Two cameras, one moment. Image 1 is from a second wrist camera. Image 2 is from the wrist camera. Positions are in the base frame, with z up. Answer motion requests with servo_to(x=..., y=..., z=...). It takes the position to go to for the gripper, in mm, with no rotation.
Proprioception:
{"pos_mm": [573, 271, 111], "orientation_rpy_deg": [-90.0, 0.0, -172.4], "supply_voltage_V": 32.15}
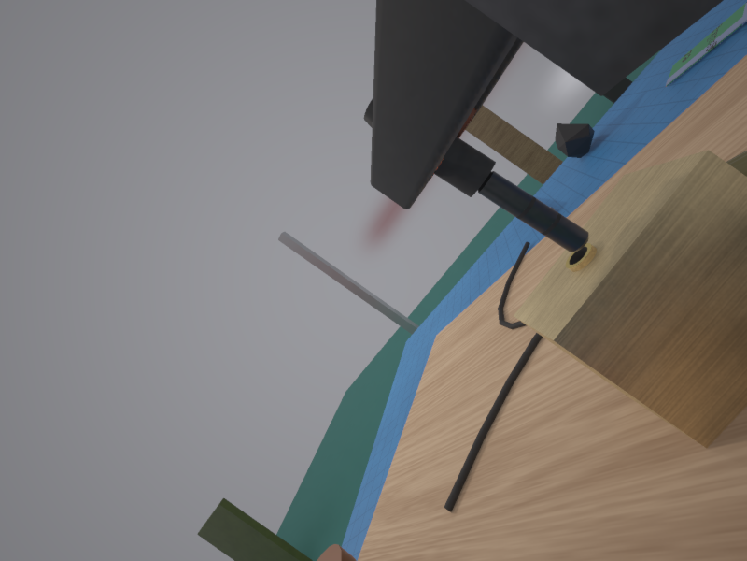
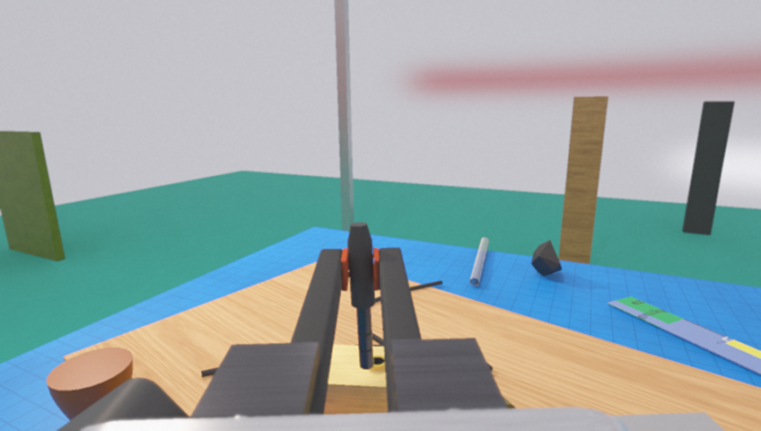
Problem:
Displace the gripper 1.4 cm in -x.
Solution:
servo_to(x=559, y=271, z=111)
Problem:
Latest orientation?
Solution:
[-90.0, 0.0, -172.4]
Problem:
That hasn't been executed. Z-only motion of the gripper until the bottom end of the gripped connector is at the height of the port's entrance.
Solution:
servo_to(x=573, y=271, z=101)
